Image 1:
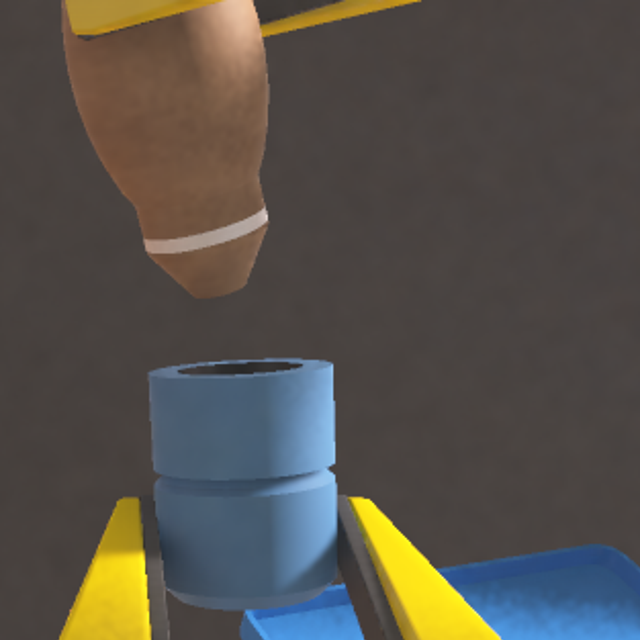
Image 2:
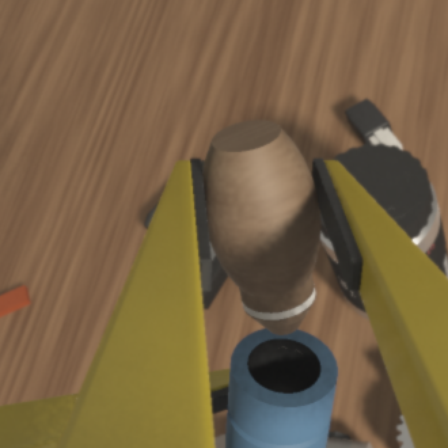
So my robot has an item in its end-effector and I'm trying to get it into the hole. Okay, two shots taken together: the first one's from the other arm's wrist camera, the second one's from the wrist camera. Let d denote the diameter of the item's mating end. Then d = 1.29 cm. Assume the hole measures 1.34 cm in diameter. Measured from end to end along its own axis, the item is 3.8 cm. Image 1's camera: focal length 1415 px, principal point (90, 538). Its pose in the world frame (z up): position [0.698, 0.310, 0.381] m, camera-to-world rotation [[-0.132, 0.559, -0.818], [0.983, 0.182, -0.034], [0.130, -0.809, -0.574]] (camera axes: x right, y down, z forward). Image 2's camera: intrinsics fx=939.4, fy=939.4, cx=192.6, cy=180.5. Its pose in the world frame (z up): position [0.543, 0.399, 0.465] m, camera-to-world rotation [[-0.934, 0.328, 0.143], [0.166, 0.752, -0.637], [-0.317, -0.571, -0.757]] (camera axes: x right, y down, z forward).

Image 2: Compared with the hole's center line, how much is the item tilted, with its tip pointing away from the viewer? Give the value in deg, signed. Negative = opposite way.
-7
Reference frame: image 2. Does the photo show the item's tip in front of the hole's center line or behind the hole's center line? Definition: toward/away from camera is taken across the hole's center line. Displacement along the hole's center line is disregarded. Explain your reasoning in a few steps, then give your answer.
Image 2: tip at (284, 325), hole at (284, 365)
Image 1: tip at (219, 289), hole at (239, 368)
Let g be the gap along the axis, d the offset away from image 2's camera, and s the offset to the right in image 2
s ≈ -0.8 mm
In image 2 it looks 7.0 mm out along the axis: 0.69 g + 0.73 d = 7.0
In image 1 it looks 8.3 mm out along the axis: 1.0 g + 0.03 d + 0.09 s = 8.3
Solving: g = 8.3 mm, d = 1.7 mm
=> behind
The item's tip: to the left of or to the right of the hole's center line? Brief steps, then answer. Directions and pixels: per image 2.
Tip at (284, 325), hole at (284, 365)
Gap along the axis ≈ 8.4 mm
Pushed straight in, it lands at (280, 358)
Its miss has a component of 4.4 px to the left
Scale that way ≈ 5.51 px/mm
Offset = 4.4 / 5.51 = 0.8 mm
=> left
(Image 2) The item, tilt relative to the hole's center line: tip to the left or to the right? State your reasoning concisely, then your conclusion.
Tip at (284, 325)
30 mm back along its center line: (254, 178)
If it were straight, that would be at (299, 190)
The difference has a component of 46.2 px to the left
At about 6.21 px/mm, that's 46.2 / 6.21 = 7.4 mm
Its tail end leans asin(7.4 / 30) = 14° that way, so its tip points to the right
=> right
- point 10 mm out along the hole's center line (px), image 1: (236, 273)
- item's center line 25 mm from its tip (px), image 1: (162, 47)
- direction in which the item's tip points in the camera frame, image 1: [0.26, 0.89, 0.37]
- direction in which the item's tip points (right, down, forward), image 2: [0.20, 0.87, 0.45]
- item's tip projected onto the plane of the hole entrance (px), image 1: (222, 369)
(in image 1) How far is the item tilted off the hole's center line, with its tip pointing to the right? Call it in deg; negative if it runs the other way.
+11
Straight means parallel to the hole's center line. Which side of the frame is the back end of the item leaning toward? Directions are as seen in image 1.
Left
